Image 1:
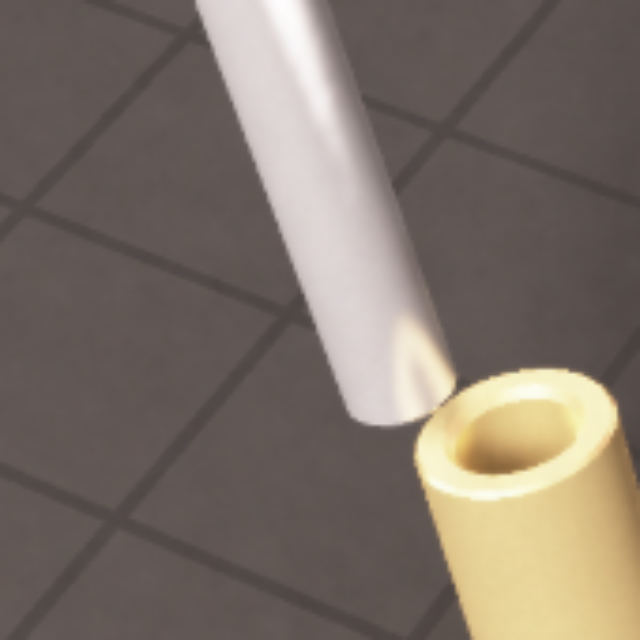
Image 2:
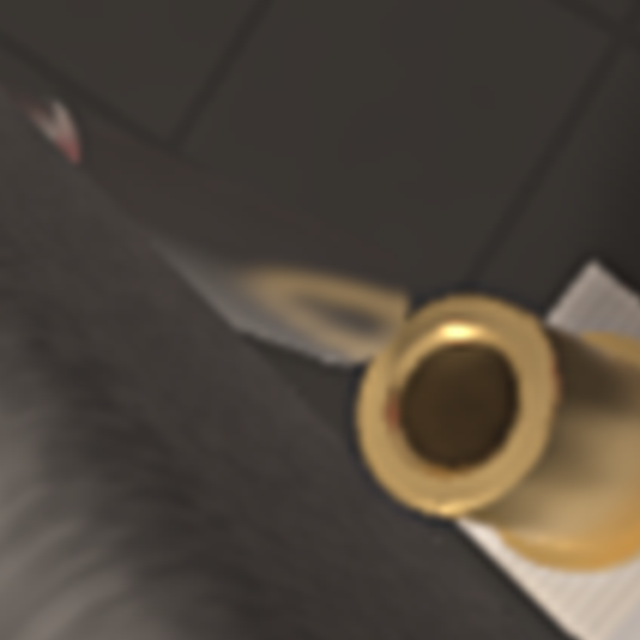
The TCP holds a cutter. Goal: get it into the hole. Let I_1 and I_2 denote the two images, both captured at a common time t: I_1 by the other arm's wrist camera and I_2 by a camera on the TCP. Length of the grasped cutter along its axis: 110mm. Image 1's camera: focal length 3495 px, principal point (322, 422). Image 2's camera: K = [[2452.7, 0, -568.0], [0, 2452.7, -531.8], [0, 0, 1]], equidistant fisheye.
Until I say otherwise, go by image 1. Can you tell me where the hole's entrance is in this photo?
(514, 429)
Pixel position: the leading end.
(404, 397)
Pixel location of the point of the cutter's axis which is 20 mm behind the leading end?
(337, 211)
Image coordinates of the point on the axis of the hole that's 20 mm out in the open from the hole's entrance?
(456, 235)
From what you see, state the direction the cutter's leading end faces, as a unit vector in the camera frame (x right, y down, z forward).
[0.29, 0.78, 0.56]
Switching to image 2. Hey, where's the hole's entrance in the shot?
(454, 401)
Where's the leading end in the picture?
(360, 306)
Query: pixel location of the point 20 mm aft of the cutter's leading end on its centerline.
(236, 256)
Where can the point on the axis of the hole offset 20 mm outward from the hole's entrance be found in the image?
(342, 357)
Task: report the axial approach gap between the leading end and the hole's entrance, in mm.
0.3
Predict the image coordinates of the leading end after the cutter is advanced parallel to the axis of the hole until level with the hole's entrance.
(361, 306)
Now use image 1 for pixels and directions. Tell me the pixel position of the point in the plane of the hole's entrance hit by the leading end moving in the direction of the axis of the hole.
(405, 400)
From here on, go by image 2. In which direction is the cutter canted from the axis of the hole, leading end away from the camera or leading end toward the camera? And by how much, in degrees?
1.4° toward
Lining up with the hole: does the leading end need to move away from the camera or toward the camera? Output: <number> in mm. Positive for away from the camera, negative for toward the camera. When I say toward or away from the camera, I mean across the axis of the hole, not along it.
-11.5
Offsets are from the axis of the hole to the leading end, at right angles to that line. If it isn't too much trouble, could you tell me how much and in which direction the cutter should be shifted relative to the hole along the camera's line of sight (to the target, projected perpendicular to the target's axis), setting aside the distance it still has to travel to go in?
11.5 mm toward the camera
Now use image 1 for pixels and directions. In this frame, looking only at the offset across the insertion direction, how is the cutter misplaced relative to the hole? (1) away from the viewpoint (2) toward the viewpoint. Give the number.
1
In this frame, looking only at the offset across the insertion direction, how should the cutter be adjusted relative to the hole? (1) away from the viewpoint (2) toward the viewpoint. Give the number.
2
